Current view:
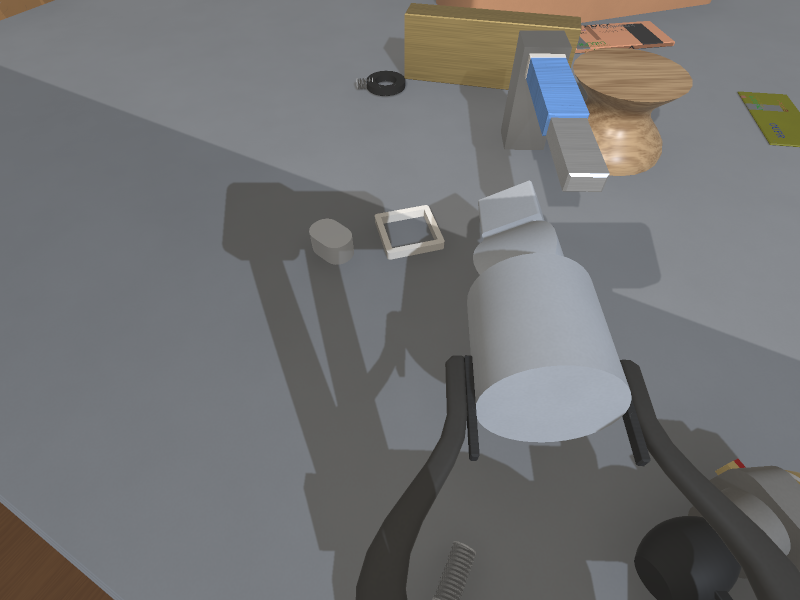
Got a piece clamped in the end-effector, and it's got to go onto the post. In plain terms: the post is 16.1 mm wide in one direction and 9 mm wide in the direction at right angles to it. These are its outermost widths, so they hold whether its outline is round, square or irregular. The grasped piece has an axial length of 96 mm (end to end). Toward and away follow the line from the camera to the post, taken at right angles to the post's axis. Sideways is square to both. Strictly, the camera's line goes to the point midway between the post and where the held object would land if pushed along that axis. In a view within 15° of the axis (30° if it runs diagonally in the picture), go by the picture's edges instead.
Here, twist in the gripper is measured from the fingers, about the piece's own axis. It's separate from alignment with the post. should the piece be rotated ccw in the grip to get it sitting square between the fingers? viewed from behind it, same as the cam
no
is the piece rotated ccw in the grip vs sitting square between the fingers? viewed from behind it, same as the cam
yes
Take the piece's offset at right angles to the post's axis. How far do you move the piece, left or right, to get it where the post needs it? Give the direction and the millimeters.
31 mm right
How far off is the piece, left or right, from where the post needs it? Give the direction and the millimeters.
31 mm left
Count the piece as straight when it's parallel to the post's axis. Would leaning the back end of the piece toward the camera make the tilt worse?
Yes
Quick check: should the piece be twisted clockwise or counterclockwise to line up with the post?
clockwise
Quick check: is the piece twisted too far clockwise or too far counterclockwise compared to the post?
counterclockwise
